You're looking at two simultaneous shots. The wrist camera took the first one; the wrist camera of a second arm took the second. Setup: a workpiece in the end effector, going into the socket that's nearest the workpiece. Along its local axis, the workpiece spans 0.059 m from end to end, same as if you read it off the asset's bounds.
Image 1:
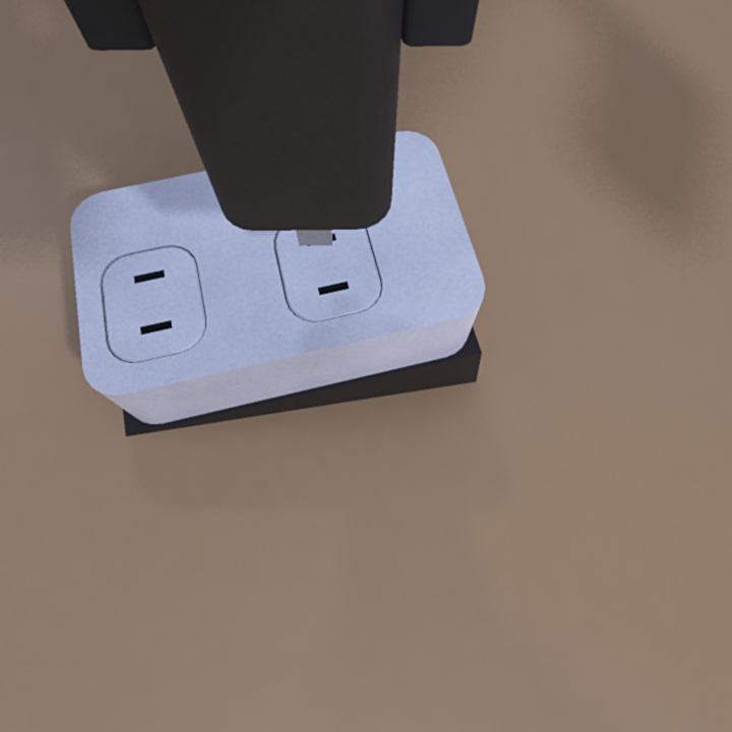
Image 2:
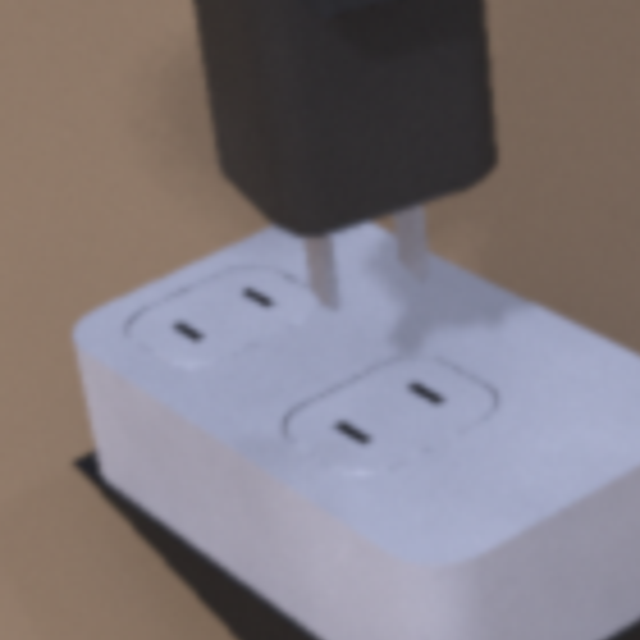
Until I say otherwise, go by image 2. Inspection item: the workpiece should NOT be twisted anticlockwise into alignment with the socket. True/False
False

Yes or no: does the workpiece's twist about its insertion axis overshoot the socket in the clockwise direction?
Yes
